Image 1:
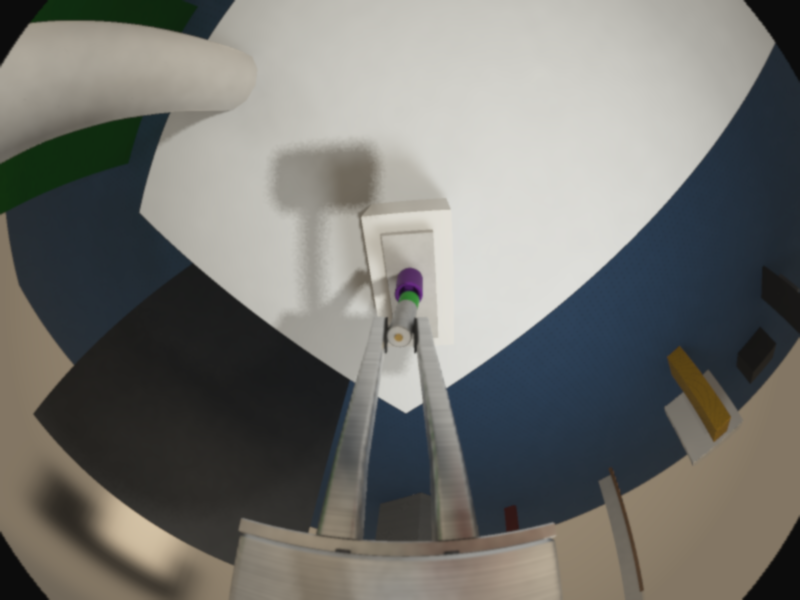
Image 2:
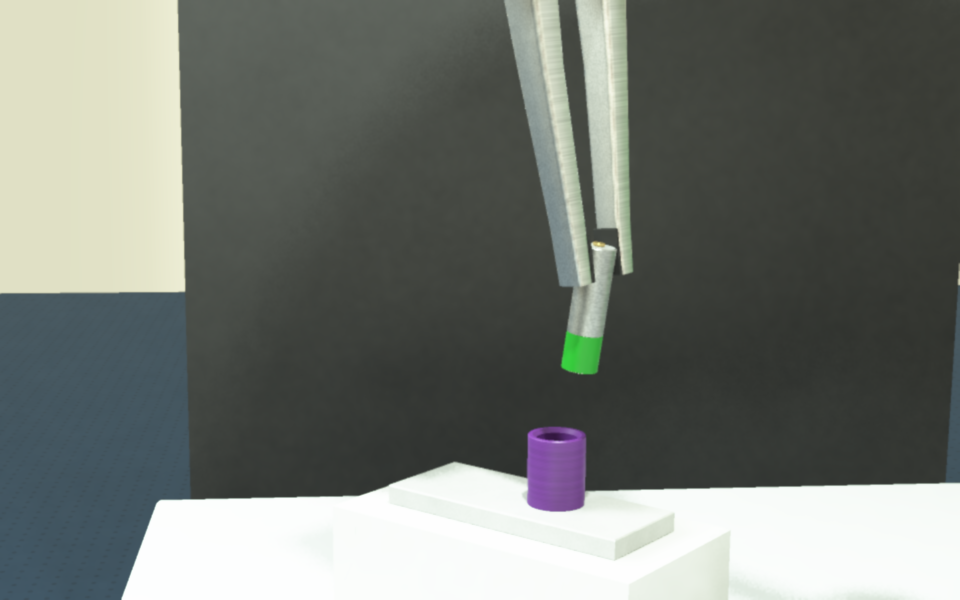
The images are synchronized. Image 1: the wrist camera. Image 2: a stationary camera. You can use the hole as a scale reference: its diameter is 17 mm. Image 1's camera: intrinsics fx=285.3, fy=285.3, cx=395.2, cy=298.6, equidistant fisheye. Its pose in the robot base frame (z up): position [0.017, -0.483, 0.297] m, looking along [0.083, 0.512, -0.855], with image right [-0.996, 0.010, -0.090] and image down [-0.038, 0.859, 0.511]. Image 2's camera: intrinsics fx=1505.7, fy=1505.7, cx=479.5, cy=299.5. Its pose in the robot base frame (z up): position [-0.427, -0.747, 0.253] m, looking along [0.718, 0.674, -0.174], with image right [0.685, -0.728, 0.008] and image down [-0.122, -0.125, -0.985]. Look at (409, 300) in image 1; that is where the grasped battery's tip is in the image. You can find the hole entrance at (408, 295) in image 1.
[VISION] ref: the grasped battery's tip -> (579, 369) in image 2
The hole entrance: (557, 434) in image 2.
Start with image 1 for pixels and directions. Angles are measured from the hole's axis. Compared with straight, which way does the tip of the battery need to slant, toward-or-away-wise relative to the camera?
Toward the camera
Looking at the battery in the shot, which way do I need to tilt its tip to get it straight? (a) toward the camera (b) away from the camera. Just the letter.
a
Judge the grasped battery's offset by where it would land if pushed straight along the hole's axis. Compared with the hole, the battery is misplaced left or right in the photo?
Right
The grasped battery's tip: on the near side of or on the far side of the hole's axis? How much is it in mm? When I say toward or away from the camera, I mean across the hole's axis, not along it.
near side, 12.6 mm
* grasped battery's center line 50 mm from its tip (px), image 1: (398, 337)
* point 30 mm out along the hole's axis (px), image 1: (406, 315)
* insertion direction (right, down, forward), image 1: [0.09, -0.51, 0.86]
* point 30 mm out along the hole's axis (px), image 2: (558, 361)
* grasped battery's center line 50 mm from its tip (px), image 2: (598, 246)
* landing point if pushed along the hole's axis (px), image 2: (577, 440)
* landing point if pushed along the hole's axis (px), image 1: (411, 281)
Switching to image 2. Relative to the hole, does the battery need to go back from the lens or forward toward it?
Back from the lens, 9.5 mm.
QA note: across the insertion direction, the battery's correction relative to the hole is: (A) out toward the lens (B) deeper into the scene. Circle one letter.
B
